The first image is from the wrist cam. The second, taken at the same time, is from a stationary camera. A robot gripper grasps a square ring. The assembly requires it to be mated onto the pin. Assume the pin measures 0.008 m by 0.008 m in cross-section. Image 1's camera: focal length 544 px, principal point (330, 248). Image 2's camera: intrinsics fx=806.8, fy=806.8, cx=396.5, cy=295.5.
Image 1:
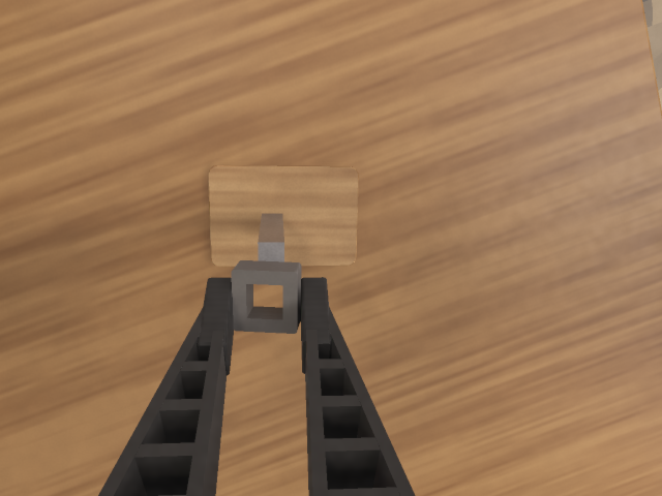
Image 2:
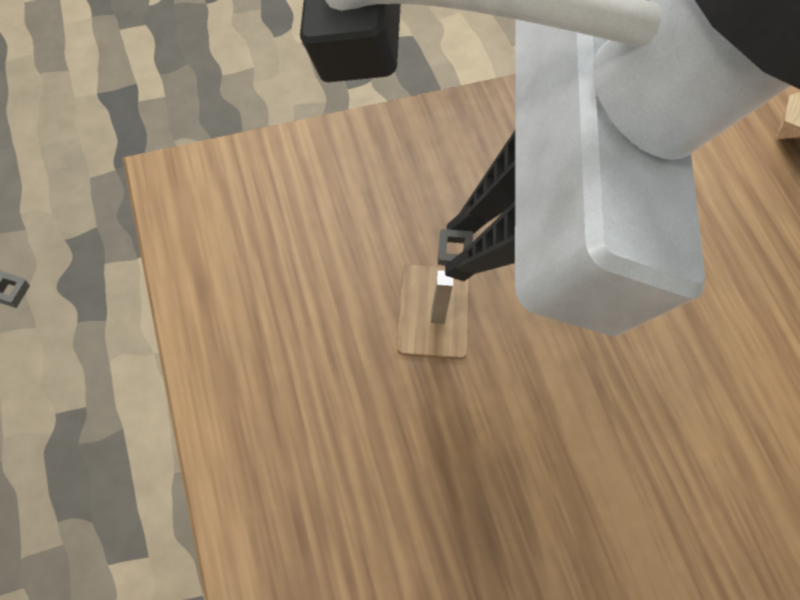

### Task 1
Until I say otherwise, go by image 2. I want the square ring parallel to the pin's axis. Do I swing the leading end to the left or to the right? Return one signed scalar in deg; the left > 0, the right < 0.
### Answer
-2.7

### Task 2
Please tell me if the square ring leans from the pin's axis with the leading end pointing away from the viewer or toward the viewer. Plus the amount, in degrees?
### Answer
9.4° away

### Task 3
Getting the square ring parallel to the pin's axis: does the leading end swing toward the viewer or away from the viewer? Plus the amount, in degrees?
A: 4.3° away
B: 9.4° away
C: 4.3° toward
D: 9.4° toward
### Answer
D

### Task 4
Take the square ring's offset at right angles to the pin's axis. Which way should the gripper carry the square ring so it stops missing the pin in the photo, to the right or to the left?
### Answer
It should carry it to the left.

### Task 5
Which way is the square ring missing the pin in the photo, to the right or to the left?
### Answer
It's missing it to the right.
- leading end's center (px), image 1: (270, 290)
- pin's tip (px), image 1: (271, 255)
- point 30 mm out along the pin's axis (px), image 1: (270, 286)
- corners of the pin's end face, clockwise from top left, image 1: (257, 242), (284, 242), (284, 267), (258, 268)
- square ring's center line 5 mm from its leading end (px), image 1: (266, 297)
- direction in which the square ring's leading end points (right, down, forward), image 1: [0.07, -0.27, 0.96]
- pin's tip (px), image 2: (445, 278)
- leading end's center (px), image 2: (454, 251)
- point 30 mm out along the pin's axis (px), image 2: (450, 249)
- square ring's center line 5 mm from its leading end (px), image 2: (455, 247)
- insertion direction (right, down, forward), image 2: [-0.04, 0.45, 0.89]
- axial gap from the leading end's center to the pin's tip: 0.028 m
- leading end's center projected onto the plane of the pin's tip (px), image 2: (448, 278)
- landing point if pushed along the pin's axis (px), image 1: (271, 260)
